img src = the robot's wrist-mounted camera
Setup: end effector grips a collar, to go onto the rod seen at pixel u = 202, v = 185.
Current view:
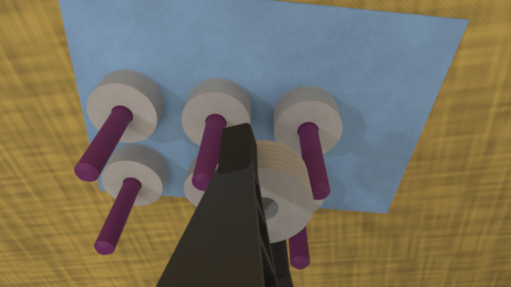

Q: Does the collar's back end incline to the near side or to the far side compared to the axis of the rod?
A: near side

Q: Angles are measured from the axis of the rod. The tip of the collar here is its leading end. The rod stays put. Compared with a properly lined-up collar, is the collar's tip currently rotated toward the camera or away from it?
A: The tip is rotated 2° away from the camera.

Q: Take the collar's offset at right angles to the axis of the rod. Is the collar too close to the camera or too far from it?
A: Too close

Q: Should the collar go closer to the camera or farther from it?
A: Farther

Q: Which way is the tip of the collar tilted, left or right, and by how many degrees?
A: Left, 2 degrees
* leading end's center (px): (261, 178)
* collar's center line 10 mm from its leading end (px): (262, 196)
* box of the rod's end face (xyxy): [195, 179, 210, 190]
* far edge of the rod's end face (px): (202, 190)
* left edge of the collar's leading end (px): (214, 174)
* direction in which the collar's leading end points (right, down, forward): [-0.02, -0.56, 0.83]
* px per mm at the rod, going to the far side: 1.9
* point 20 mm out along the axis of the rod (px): (195, 223)
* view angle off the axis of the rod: 43 deg
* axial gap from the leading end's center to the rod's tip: 0.005 m
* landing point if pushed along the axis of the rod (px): (261, 169)
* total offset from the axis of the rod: 0.025 m
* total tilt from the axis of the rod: 3 deg
